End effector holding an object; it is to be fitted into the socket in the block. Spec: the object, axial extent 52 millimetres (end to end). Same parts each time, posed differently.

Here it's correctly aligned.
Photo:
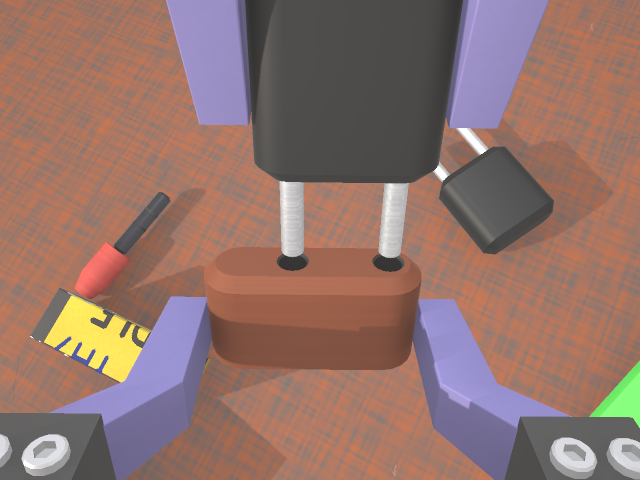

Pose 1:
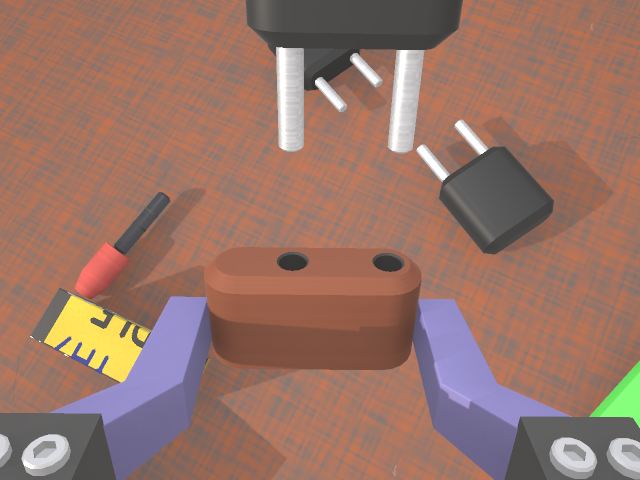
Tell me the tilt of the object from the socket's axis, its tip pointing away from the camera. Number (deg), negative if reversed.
0
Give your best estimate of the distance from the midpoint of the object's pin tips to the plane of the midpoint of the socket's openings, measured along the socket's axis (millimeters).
24.1

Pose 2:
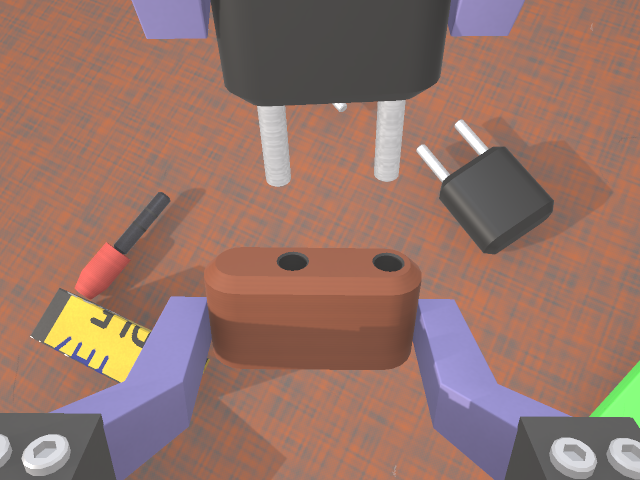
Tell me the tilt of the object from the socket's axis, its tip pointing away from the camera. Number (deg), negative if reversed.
+12
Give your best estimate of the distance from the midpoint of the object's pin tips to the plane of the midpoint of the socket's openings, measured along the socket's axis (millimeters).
19.3
